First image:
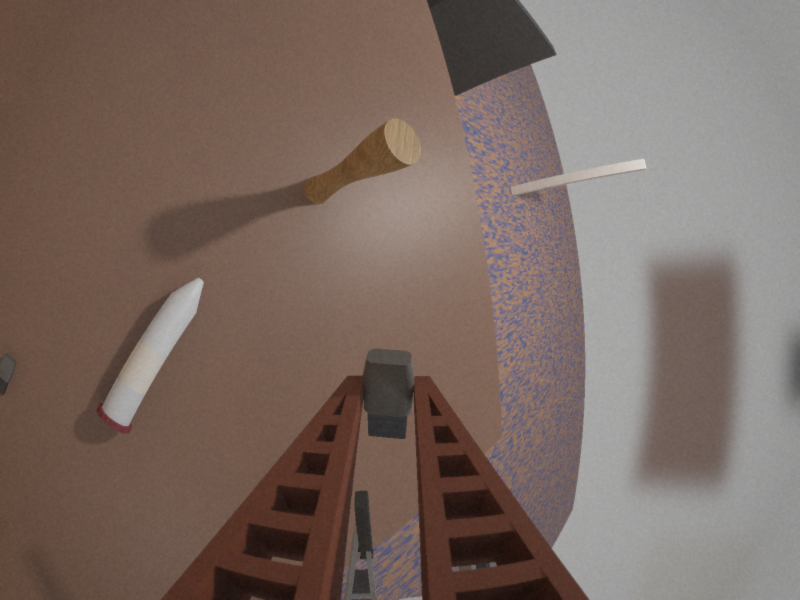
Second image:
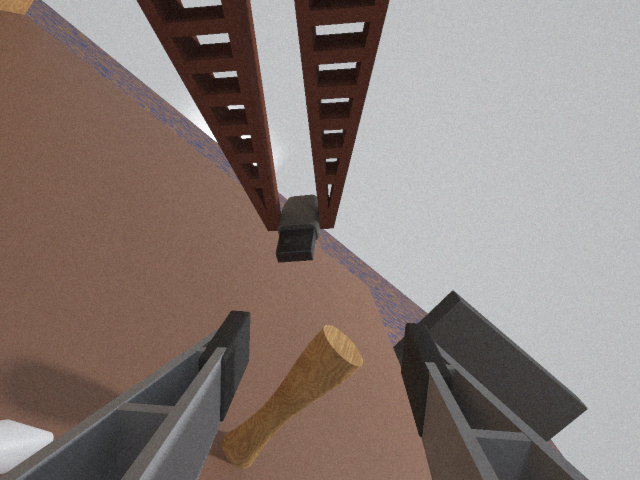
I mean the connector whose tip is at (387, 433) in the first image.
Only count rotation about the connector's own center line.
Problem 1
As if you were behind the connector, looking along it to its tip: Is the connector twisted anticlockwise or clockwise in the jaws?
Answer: clockwise
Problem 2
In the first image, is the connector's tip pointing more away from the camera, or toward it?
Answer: away
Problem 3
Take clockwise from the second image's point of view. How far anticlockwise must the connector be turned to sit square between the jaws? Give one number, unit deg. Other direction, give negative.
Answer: -4
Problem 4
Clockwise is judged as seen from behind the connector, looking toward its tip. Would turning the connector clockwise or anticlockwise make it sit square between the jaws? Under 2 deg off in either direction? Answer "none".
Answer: anticlockwise
